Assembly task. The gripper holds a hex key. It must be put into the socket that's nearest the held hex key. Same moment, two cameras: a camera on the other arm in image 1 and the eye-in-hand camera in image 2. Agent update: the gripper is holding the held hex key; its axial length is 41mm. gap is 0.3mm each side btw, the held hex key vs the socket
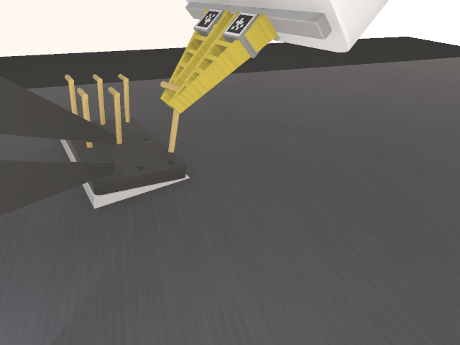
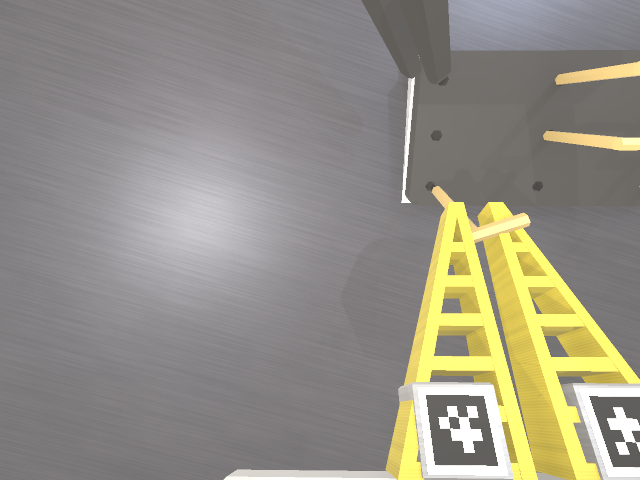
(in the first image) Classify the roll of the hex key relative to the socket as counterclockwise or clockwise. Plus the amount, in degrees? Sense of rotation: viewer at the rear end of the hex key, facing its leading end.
22° counterclockwise
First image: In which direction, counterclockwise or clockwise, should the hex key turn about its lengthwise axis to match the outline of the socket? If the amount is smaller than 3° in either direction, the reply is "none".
Clockwise
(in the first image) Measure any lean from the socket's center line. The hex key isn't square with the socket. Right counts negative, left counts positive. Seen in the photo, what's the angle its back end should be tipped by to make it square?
6°
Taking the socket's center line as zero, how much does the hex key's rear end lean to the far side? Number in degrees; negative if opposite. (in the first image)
+1
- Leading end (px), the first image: [171, 151]
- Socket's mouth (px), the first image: [171, 162]
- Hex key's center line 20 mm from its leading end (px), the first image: [175, 121]
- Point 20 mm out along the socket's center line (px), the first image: [171, 133]
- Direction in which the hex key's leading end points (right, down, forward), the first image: [-0.20, 0.89, 0.41]
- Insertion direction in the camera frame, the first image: [-0.10, 0.89, 0.45]
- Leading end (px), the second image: [436, 190]
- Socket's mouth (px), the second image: [430, 186]
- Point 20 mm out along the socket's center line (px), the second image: [448, 198]
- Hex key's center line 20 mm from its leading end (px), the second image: [453, 210]
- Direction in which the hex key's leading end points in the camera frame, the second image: [0.03, -0.43, 0.90]
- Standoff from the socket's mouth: 7.8 mm
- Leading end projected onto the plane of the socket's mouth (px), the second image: [430, 186]
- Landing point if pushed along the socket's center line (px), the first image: [170, 163]
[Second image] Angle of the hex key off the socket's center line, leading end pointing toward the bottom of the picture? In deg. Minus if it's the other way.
-6
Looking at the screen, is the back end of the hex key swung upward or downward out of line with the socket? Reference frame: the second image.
downward
